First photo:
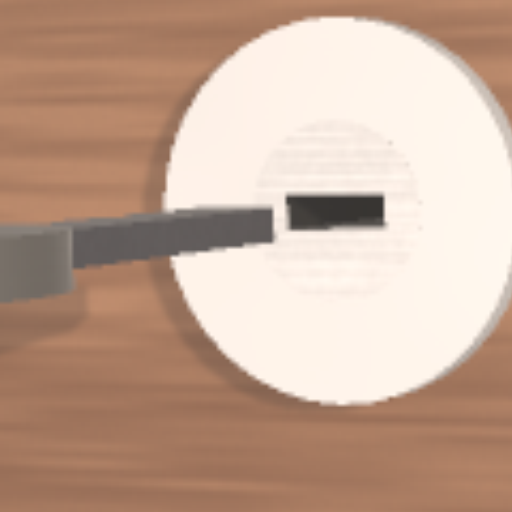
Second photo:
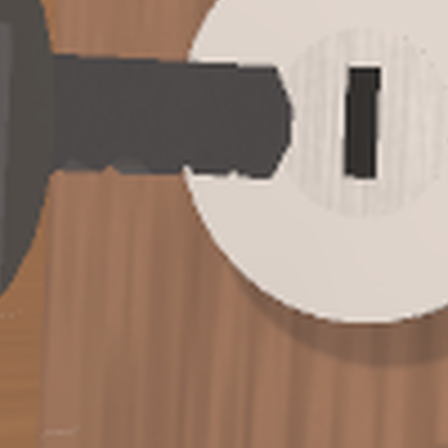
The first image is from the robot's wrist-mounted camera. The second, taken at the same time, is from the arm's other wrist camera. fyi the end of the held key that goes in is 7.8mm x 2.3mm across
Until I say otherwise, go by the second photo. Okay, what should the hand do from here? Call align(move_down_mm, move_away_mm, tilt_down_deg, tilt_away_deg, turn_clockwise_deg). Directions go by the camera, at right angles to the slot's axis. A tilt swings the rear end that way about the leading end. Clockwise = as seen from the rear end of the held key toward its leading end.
align(-0.1, 0.0, 0, 0, 0)
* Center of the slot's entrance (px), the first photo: (335, 211)
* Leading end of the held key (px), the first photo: (242, 223)
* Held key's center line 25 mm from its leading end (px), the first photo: (56, 244)
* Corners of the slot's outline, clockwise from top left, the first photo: (286, 194), (384, 193), (385, 228), (287, 229)
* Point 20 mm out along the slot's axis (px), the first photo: (212, 225)
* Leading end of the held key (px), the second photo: (276, 124)
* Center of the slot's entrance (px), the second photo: (361, 122)
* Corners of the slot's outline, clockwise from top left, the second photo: (347, 65), (381, 67), (375, 179), (342, 177)
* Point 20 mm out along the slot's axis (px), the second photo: (246, 123)
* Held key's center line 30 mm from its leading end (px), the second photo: (58, 123)
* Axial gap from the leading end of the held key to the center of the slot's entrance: 15.3 mm
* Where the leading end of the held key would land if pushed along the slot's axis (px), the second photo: (362, 123)
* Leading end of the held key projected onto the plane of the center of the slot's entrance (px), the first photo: (334, 212)
